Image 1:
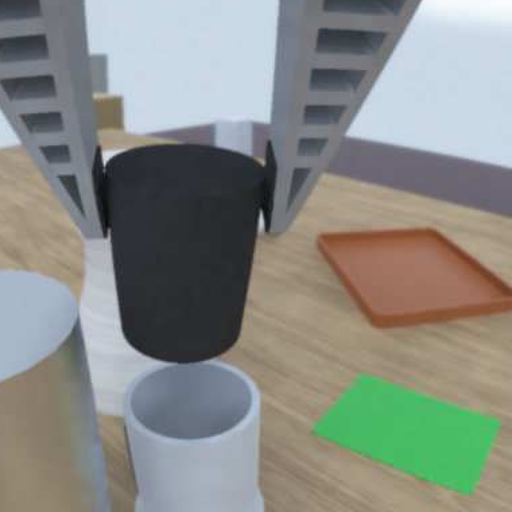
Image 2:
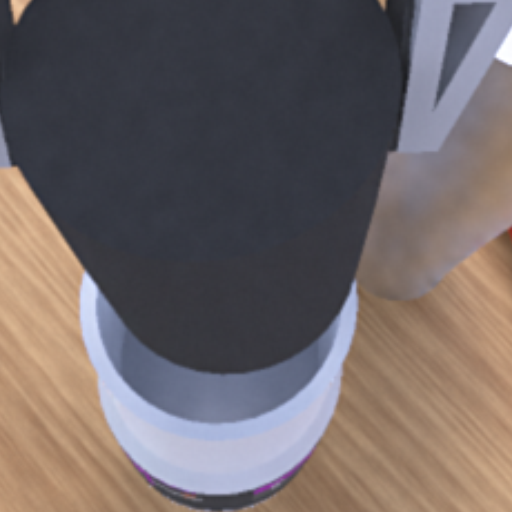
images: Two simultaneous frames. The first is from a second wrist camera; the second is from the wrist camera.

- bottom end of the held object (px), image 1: (181, 324)
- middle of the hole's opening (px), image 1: (191, 397)
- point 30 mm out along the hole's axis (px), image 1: (185, 303)
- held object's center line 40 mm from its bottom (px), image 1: (185, 172)
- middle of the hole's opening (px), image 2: (220, 298)
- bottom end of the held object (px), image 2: (231, 248)
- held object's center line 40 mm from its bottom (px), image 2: (203, 81)
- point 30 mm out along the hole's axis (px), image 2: (219, 234)
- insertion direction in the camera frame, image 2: [-0.09, 0.39, 0.92]
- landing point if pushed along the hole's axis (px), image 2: (230, 297)
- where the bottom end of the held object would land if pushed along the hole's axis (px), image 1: (186, 398)
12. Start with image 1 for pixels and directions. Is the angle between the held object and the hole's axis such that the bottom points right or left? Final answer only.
left
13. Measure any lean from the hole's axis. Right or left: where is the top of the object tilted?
right
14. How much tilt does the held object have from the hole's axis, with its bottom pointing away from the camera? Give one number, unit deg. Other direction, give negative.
5.5
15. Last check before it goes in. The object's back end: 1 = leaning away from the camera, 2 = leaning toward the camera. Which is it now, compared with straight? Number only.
2
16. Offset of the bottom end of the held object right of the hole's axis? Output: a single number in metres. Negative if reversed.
-0.001
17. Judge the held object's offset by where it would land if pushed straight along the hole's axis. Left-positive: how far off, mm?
1 mm
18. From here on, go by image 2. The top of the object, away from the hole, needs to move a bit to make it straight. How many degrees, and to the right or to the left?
4.1° to the right
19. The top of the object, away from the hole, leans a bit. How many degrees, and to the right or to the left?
4.1° to the left
